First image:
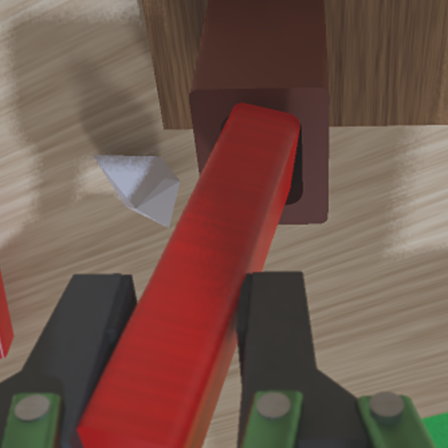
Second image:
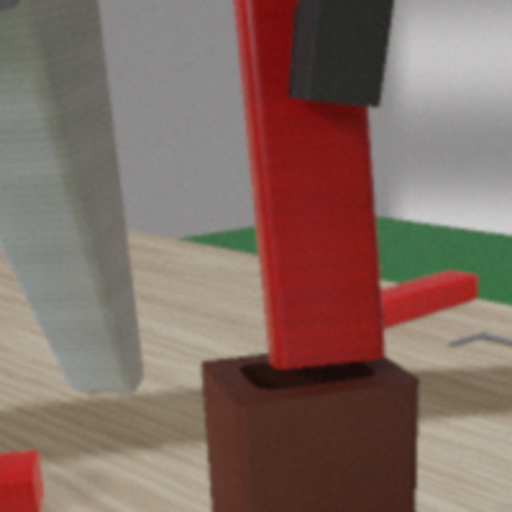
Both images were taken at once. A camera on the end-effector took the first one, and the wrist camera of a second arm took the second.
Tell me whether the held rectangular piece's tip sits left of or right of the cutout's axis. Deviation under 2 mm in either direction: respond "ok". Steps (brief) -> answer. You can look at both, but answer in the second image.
Leading end at (326, 359), cutout at (306, 370)
Gap along the axis ≈ 1.9 mm
Pushed straight in, it lands at (326, 368)
Its miss has a component of 19.9 px right
Scale that way ≈ 4.9 px/mm
Offset = 19.9 / 4.9 = 4.1 mm
=> right
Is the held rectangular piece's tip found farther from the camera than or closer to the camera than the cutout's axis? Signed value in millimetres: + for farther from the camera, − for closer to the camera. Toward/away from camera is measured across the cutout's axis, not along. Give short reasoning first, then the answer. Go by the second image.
The second image: leading end at (326, 359), cutout at (306, 370)
The first image: leading end at (262, 151), cutout at (263, 161)
Let g be the gap along the axis, d the offset away from the second image's camera, and s the offset to the right in the second image
s ≈ 4.1 mm
In the second image it looks 2.2 mm out along the axis: 0.95 g + 0.3 d = 2.2
In the first image it looks -0.3 mm across the axis (right is positive): -0.97 d + 0.24 s = -0.3
Solving: g = 1.9 mm, d = 1.3 mm
=> 1.3
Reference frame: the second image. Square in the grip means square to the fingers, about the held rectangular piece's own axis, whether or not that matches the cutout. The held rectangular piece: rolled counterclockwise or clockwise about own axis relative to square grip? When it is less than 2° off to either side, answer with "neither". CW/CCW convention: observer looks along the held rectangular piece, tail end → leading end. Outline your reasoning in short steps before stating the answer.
Across its leading end, its midline runs from (272, 365) to (379, 353)
Square in the fingers, that would run from (274, 366) to (376, 353)
So it's rolled about 9° clockwise
=> clockwise
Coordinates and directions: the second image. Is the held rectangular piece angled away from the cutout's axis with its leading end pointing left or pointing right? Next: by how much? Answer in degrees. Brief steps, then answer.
Leading end at (326, 359)
50 mm back along its center line: (304, 99)
If it were straight, that would be at (321, 95)
The difference has a component of 17.5 px left
At about 5.35 px/mm, that's 17.5 / 5.35 = 3.3 mm
Its tail end leans asin(3.3 / 50) = 4° that way, so its leading end points right
=> 4° right
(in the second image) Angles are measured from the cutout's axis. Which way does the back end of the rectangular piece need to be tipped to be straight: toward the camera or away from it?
The back end needs to be tipped toward the camera.
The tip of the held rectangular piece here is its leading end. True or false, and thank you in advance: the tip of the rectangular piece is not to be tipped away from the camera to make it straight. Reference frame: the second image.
False
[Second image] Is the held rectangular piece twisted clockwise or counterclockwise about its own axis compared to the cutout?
clockwise
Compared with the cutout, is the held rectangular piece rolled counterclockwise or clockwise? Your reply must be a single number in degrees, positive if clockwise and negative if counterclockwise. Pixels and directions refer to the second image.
9
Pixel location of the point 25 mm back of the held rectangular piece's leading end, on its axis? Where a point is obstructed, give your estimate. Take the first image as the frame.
(234, 220)
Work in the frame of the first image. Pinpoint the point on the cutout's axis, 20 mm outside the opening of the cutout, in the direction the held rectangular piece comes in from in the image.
(259, 216)
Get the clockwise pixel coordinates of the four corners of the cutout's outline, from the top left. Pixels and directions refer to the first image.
(218, 114), (301, 112), (303, 204), (228, 206)
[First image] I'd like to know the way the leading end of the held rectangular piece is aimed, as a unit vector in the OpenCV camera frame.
[0.20, -0.70, 0.69]
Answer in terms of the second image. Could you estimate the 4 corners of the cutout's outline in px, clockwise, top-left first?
(234, 365), (348, 351), (382, 375), (259, 392)
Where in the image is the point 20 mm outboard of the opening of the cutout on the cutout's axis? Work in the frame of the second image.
(304, 272)
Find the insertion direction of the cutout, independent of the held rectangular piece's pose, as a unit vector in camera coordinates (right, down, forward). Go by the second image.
[0.01, 0.91, 0.41]
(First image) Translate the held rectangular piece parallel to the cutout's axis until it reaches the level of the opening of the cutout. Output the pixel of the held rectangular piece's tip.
(262, 146)
